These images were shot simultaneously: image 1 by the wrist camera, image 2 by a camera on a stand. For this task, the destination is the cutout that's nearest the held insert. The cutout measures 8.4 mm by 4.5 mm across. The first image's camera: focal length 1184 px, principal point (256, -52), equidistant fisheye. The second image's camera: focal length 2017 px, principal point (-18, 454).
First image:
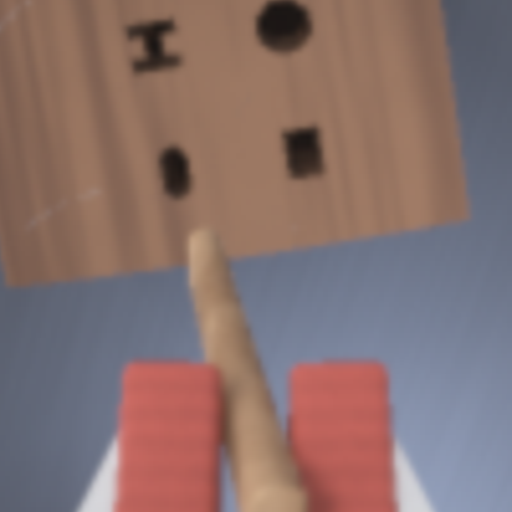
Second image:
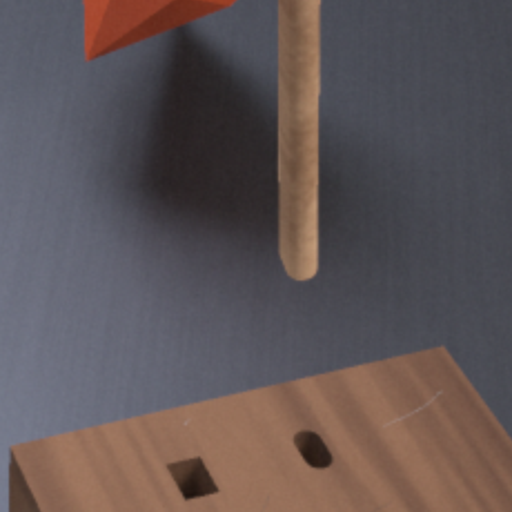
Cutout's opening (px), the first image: (175, 172)
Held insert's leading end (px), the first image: (204, 258)
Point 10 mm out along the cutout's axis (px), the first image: (171, 189)
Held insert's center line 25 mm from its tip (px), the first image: (223, 329)
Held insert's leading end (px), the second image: (297, 262)
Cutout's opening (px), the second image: (313, 449)
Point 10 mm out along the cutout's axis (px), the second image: (320, 401)
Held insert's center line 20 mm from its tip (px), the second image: (298, 150)
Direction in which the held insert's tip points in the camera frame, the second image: [0.11, 0.68, 0.73]
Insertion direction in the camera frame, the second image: [0.00, 0.71, 0.71]
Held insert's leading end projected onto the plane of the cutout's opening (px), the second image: (271, 443)
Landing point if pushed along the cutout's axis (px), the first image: (214, 187)

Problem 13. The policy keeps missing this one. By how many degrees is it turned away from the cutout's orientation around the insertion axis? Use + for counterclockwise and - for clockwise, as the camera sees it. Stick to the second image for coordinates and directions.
-9.1°

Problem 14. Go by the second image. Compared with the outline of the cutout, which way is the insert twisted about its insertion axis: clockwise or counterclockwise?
It's twisted clockwise.

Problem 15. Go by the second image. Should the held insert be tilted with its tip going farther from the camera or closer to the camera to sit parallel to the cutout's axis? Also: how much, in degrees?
3.1° closer

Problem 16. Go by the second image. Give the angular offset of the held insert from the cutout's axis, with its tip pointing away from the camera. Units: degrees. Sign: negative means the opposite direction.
3.1

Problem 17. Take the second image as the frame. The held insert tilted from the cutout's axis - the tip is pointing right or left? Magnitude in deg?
6.0° right
